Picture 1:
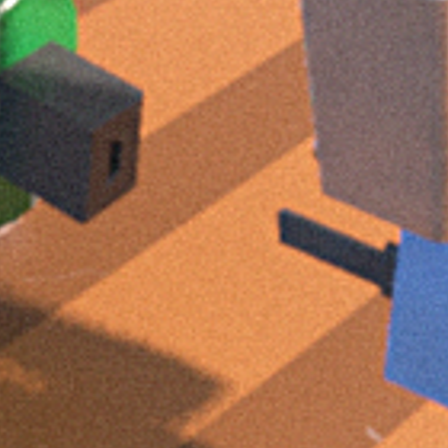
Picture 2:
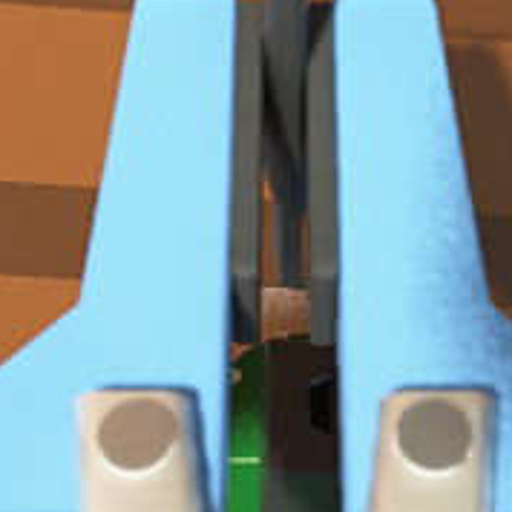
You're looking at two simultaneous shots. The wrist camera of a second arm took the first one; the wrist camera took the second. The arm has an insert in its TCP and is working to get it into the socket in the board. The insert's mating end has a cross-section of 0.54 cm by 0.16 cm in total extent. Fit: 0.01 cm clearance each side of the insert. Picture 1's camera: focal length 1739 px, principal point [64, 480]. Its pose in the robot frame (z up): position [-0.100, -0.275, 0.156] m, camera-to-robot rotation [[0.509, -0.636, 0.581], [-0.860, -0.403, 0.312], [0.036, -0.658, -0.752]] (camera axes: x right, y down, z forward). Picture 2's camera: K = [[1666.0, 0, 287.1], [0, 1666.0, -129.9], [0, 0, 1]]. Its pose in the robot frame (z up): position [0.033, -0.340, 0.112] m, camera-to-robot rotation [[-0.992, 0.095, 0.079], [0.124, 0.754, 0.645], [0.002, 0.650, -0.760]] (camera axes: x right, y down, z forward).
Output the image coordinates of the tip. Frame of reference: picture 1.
[281, 222]

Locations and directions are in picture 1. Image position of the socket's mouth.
[115, 160]

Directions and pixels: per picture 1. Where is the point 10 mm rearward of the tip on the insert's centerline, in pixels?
[356, 255]

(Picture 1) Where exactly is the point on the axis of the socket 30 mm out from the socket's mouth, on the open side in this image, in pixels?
[320, 278]

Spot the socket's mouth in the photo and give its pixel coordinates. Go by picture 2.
[320, 404]

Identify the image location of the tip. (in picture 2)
[285, 267]

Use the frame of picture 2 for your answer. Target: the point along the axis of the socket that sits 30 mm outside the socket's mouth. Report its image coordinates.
[347, 204]

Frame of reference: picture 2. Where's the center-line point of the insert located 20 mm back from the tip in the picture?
[285, 125]

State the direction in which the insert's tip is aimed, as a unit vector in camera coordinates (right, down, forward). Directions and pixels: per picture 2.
[0.00, 0.72, 0.70]

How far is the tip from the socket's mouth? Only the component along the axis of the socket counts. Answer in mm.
21 mm

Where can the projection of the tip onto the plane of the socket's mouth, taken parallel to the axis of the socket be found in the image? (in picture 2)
[271, 402]

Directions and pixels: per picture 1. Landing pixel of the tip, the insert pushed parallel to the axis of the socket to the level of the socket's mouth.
[140, 142]

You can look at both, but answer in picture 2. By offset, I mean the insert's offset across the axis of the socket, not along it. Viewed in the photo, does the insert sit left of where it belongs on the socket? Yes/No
Yes

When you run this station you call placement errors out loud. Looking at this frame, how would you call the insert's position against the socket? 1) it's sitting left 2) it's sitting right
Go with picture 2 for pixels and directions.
1

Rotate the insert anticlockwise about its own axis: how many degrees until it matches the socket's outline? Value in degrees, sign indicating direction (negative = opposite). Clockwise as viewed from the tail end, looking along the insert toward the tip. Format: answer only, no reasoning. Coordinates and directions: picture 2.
-12

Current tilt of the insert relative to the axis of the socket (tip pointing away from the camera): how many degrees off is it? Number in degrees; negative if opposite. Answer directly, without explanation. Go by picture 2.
4

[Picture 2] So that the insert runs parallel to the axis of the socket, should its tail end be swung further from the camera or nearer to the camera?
further

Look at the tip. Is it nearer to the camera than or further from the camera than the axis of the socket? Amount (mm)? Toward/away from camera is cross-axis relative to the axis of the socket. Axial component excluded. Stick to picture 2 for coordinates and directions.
1 mm nearer
